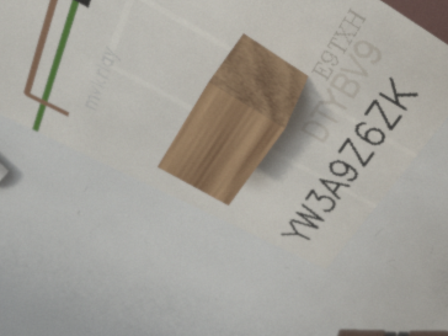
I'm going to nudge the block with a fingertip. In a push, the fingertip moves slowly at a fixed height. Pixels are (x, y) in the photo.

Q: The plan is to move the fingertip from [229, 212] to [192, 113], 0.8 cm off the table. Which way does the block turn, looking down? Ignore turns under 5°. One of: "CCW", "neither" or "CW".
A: CW

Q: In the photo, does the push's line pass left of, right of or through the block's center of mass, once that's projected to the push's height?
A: Left of it

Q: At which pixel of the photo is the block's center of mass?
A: [236, 119]
